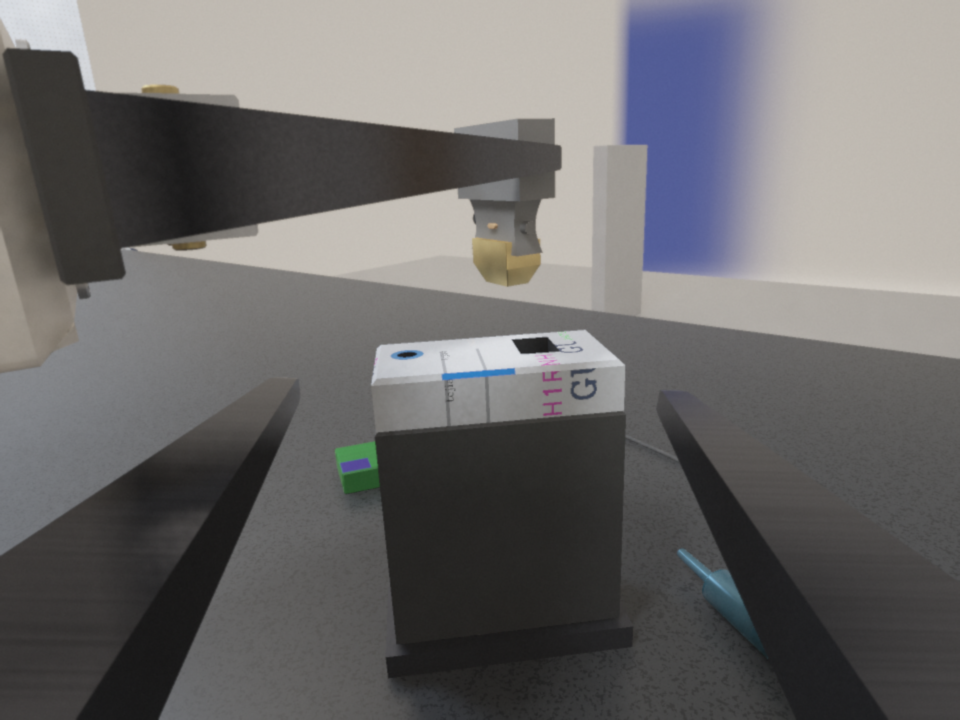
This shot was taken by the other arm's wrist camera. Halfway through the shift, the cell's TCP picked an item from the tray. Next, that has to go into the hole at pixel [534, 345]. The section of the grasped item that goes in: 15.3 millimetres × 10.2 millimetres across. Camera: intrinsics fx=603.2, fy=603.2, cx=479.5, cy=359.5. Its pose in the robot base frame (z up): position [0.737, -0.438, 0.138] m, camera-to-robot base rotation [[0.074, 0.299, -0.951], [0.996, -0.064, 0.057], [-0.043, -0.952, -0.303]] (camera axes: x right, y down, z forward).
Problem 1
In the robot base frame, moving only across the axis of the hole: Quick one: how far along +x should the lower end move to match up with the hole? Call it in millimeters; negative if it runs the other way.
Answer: -15.2
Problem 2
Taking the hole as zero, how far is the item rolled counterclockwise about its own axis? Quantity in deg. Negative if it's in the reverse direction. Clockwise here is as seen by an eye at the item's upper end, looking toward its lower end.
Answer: +25.3
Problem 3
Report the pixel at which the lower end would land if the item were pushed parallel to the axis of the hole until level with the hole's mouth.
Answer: (509, 363)
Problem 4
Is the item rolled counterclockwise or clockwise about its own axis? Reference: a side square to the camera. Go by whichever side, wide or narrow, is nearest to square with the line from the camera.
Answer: counterclockwise
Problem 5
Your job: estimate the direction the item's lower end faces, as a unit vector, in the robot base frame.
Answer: [-0.01, 0.00, -1.00]
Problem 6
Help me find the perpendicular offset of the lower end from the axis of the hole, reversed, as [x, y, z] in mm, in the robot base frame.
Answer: [-15.2, 9.2, 0.0]
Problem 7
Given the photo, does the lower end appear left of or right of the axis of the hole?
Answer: left
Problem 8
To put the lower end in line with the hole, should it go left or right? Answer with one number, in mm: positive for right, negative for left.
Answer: +7.1
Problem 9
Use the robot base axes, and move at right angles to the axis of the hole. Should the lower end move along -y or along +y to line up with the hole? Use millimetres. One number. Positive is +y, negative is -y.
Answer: +9.2
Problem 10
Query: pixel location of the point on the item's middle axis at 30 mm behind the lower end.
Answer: (502, 156)
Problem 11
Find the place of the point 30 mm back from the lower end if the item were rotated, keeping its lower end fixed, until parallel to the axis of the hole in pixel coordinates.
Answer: (503, 156)
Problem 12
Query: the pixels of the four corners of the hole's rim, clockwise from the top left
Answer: (510, 339), (547, 336), (560, 351), (520, 354)
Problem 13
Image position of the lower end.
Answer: (506, 282)
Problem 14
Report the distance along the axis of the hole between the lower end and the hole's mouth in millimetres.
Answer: 21.4 mm
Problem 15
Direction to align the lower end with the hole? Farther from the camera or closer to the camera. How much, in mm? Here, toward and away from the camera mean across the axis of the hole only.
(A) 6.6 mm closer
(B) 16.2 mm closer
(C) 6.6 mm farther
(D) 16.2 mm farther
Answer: D
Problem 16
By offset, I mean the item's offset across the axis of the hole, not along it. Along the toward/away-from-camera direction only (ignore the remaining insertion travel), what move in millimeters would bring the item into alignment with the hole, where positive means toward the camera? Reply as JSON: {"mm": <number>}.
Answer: {"mm": -16.2}
